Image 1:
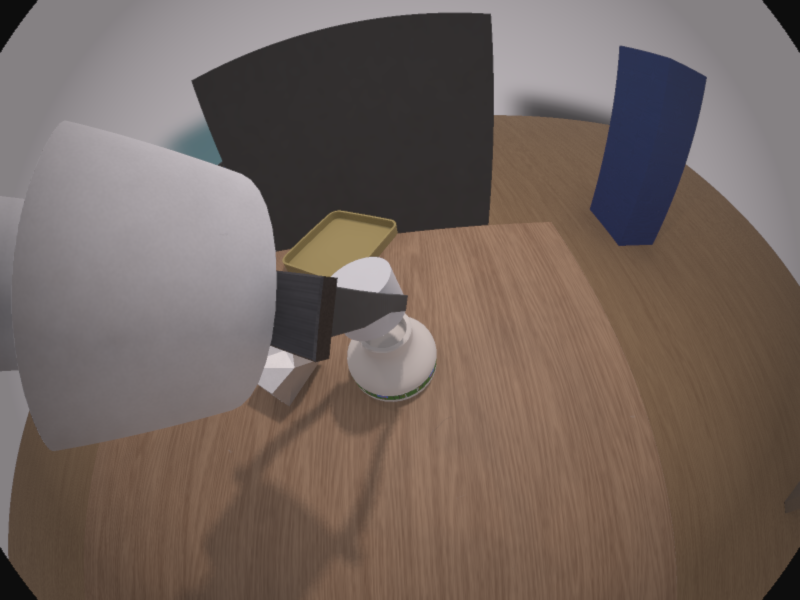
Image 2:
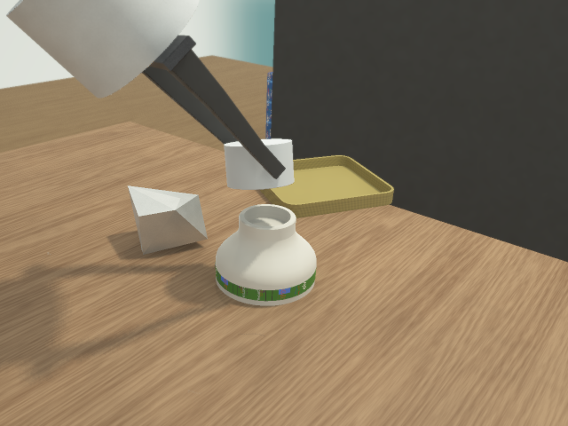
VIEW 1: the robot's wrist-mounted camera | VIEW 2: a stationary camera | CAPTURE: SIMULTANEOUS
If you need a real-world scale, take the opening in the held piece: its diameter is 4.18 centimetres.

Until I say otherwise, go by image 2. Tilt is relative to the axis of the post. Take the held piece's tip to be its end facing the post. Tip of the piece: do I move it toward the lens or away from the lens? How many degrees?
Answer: Away from the lens, 13.2°

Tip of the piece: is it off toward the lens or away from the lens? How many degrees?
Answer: Toward the lens, 13.2°

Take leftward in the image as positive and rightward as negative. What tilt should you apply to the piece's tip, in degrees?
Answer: 5.3°

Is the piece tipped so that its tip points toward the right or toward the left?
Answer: Its tip points toward the right.
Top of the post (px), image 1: (383, 328)
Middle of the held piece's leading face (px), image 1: (373, 313)
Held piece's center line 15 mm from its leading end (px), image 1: (363, 297)
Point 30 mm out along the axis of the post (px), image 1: (376, 302)
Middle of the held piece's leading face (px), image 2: (260, 183)
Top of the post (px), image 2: (267, 215)
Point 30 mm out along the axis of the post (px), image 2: (268, 176)
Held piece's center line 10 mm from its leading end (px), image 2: (259, 169)
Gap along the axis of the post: 25.4 mm
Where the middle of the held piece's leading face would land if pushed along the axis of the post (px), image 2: (259, 216)
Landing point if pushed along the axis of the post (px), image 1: (380, 334)
